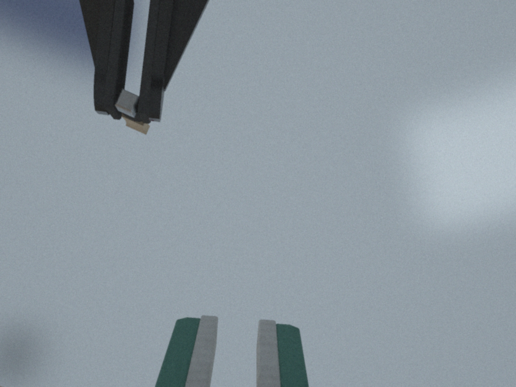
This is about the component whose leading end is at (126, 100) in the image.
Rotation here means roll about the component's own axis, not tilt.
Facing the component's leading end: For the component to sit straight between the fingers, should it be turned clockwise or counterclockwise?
counterclockwise
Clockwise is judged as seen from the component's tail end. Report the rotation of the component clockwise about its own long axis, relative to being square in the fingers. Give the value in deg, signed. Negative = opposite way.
-17
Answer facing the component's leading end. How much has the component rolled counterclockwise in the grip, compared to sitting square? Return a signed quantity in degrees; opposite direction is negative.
-17
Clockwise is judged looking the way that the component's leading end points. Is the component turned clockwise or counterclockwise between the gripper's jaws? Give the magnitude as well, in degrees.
counterclockwise, 17°
